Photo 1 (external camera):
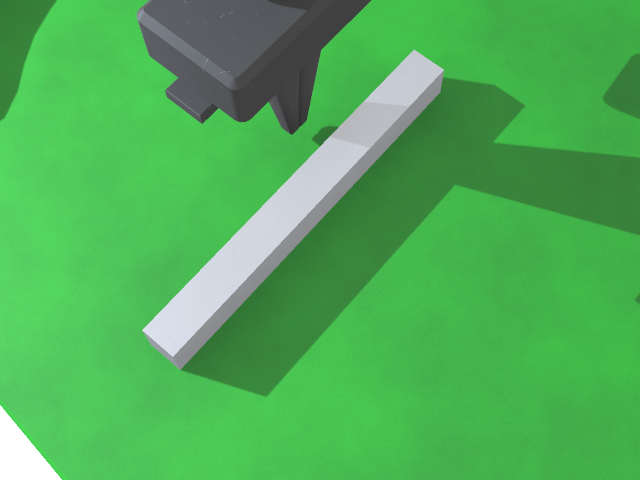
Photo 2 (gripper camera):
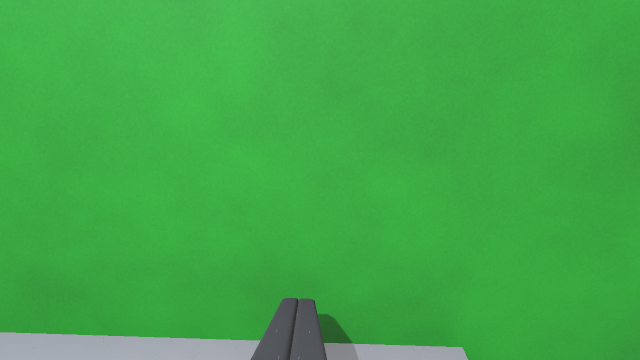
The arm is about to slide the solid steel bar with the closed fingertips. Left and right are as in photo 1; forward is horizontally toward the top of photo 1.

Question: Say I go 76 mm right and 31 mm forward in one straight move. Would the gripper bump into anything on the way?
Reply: Yes.
